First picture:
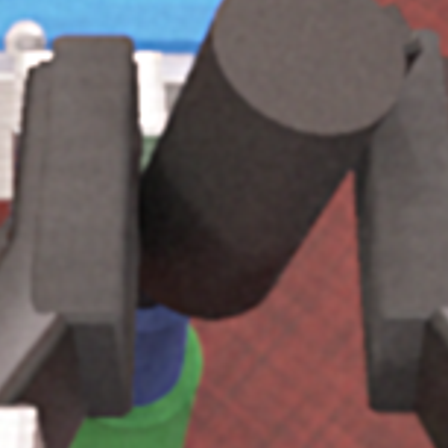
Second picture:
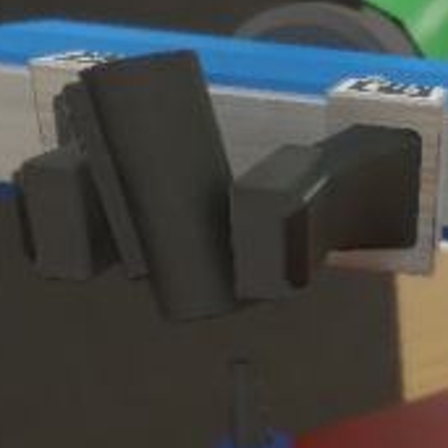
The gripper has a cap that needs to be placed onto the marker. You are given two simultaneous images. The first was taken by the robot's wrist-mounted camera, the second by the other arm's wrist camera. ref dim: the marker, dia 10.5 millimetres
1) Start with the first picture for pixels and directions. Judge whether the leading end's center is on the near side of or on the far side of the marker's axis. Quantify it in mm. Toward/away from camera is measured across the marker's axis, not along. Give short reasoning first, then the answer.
The first picture: leading end at (201, 244), marker at (151, 227)
The second picture: leading end at (215, 308), marker at (240, 361)
Let g be the gap along the axis, d the offset away from the first picture's camera, and s the offset to the right in the first picture
s ≈ 4.4 mm
In the first picture it looks -0.8 mm out along the axis: 0.47 g + 0.88 d - 0.03 s = -0.8
In the second picture it looks 7.0 mm out along the axis: 0.97 g - 0.21 d + 0.1 s = 7.0
Solving: g = 5.9 mm, d = -3.9 mm
So: Near side, 3.9 mm

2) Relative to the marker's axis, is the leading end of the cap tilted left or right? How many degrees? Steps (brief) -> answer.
Leading end at (201, 244)
20 mm back along its center line: (271, 117)
If it were straight, that would be at (228, 117)
The difference has a component of 41.9 px right
At about 13.8 px/mm, that's 41.9 / 13.8 = 3.0 mm
Its upper end leans asin(3.0 / 20) = 9° that way, so its leading end points left
So: Left, 9 deg

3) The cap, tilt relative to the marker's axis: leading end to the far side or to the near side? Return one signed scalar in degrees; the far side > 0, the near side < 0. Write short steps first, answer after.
Leading end at (201, 244)
20 mm back along its center line: (271, 117)
If it were straight, that would be at (228, 117)
The difference has a component of 9.0 px to the far side
At about 11.77 px/mm, that's 9.0 / 11.77 = 0.8 mm
Its upper end leans asin(0.8 / 20) = 2° that way, so its leading end points to the near side
So: -2
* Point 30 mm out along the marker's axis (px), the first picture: (182, 30)
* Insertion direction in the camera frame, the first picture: [-0.12, 0.56, 0.82]
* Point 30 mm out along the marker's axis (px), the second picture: (204, 105)
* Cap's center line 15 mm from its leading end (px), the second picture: (178, 189)
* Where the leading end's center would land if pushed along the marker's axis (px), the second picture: (222, 353)
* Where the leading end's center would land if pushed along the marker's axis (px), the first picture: (194, 276)
